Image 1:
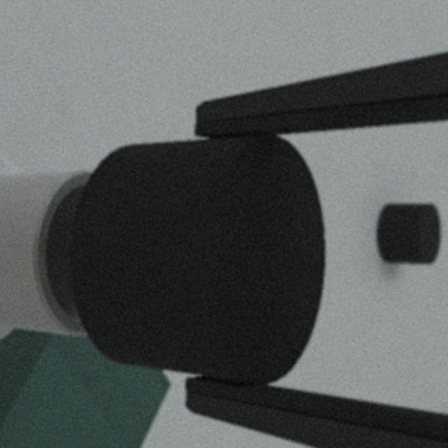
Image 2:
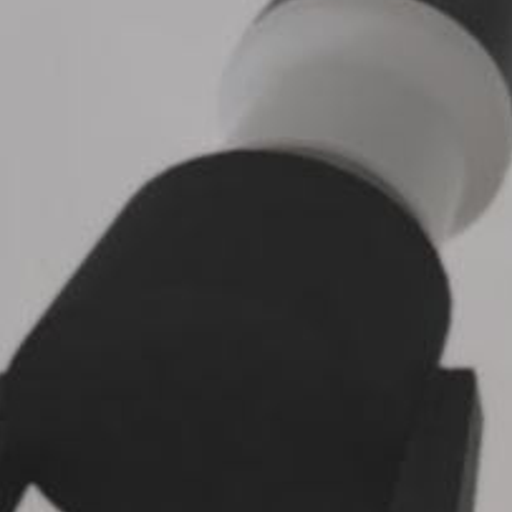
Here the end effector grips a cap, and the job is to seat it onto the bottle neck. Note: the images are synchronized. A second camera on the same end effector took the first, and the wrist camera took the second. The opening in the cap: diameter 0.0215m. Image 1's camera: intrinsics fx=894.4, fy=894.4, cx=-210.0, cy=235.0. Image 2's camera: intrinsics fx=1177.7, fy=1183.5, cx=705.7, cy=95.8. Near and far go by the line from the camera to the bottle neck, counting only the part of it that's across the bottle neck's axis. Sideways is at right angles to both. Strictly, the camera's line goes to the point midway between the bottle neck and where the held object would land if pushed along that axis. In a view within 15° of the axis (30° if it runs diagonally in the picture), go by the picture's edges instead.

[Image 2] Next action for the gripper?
It's lined up and straight, so slide it straight on.
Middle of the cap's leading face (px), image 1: (134, 254)
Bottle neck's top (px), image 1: (88, 253)
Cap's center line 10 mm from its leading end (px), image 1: (218, 257)
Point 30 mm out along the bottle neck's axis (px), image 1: (363, 263)
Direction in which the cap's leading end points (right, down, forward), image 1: [-0.61, -0.02, 0.80]
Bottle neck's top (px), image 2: (307, 249)
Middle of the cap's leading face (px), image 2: (283, 291)
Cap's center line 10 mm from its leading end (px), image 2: (237, 384)
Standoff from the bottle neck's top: 5.9 mm
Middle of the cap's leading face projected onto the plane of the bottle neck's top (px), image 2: (306, 245)
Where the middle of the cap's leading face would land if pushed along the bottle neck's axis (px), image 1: (90, 252)
